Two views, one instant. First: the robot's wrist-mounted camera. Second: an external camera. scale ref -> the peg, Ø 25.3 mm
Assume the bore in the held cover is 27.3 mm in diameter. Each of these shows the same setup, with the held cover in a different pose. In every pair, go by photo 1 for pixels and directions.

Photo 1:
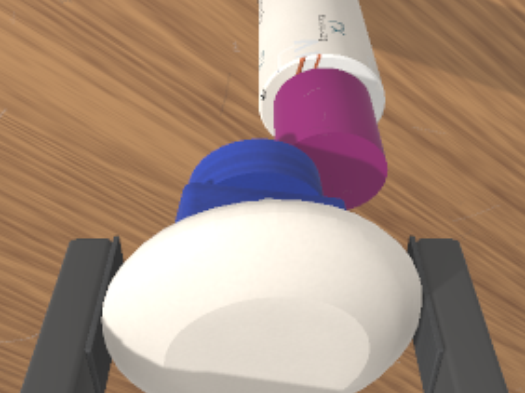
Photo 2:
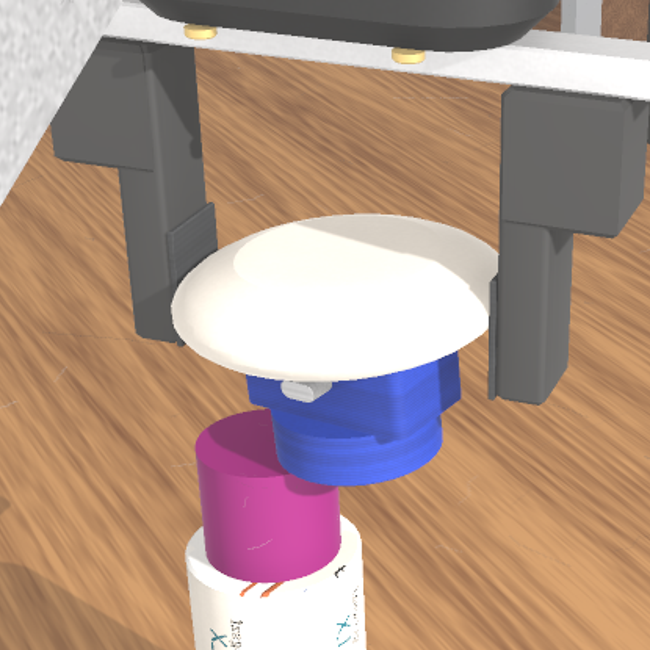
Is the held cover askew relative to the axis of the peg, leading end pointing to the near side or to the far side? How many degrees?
0°

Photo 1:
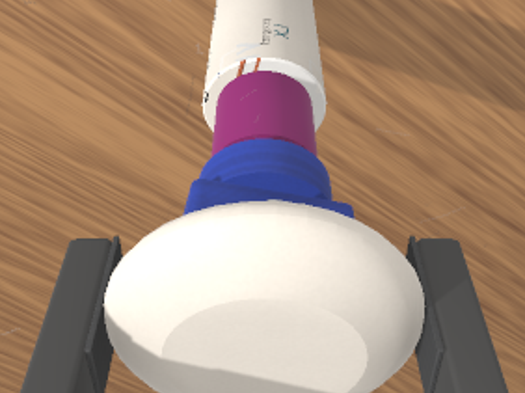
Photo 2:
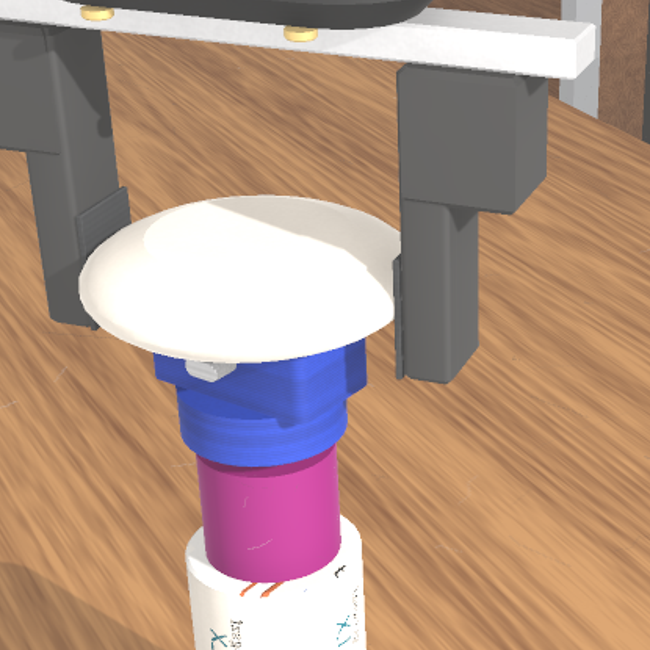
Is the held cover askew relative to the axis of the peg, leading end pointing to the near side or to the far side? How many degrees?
0°

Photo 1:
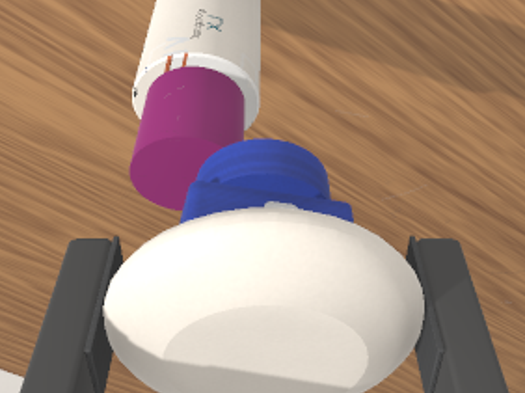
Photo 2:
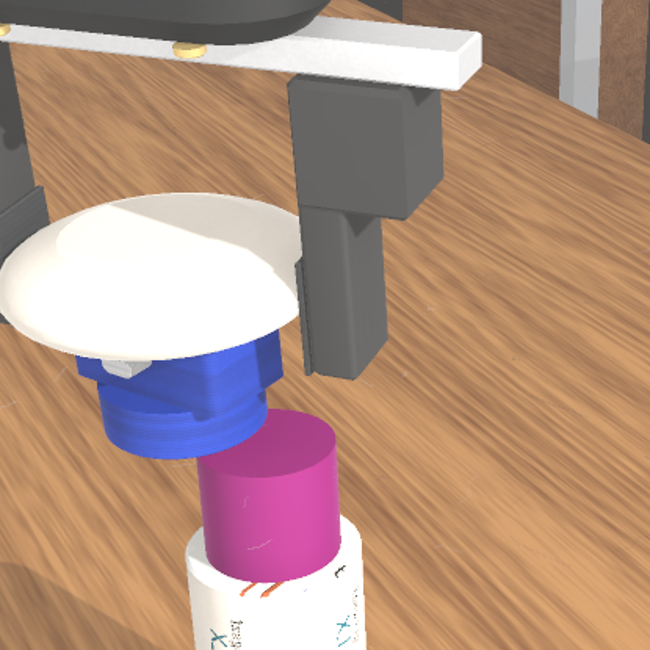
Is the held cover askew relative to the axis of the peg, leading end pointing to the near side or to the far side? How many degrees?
2° to the far side

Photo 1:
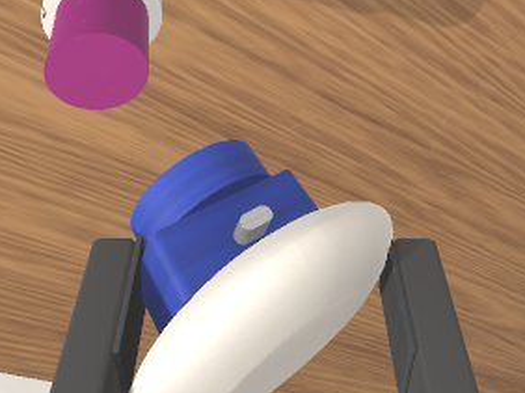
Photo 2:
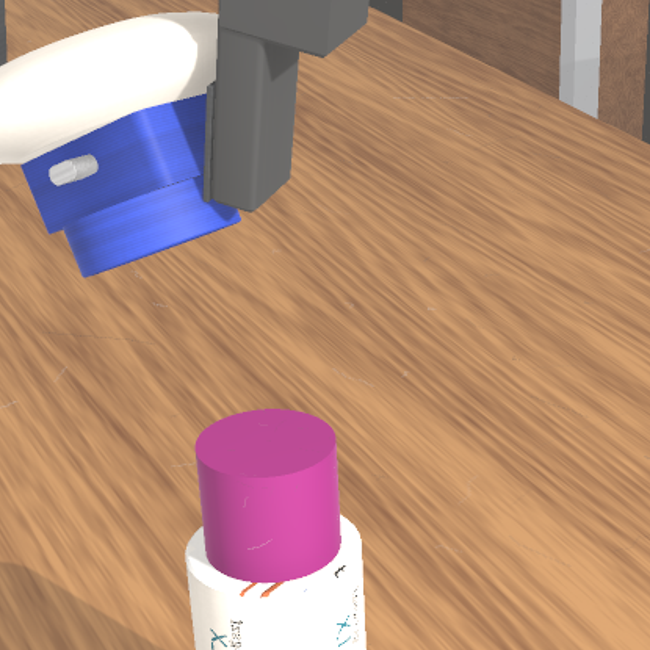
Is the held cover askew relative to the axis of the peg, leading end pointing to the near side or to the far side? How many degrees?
9° to the near side
